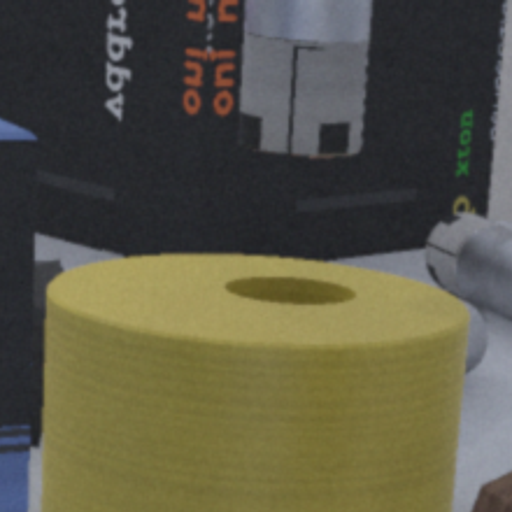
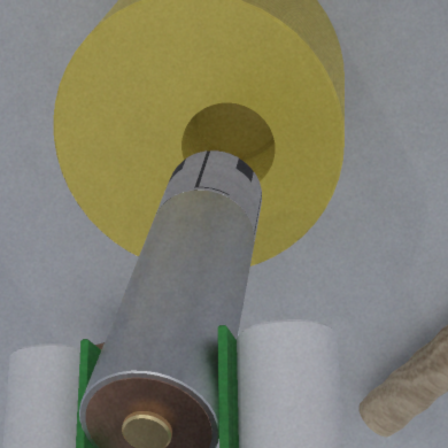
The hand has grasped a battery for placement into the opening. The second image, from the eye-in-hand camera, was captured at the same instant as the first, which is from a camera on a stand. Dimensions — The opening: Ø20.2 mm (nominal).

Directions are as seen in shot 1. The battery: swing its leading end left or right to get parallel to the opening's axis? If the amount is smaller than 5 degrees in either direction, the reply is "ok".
ok

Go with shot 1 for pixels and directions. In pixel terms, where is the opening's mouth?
(290, 290)

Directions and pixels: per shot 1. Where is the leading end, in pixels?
(299, 147)

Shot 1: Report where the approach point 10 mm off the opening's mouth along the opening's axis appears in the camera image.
(294, 224)

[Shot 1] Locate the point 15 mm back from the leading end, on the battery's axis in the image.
(306, 44)

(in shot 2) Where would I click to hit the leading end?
(214, 194)

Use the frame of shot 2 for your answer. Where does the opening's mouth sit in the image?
(227, 149)

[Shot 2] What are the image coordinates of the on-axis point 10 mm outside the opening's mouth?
(222, 169)

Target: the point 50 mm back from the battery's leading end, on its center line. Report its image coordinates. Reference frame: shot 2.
(168, 355)

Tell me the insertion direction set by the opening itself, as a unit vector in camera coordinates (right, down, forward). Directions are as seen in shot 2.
[0.17, -0.61, 0.77]

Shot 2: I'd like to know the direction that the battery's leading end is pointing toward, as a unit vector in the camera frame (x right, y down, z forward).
[0.17, -0.61, 0.77]

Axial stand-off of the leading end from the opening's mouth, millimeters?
21.4 mm

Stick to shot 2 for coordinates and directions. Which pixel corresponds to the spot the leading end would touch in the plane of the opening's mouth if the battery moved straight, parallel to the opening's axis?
(227, 149)

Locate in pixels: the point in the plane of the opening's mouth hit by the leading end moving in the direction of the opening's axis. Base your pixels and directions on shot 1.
(290, 290)

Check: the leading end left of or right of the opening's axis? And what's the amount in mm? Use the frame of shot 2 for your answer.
0.0 mm

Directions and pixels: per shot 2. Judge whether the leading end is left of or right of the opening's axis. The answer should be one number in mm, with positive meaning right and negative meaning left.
0.0
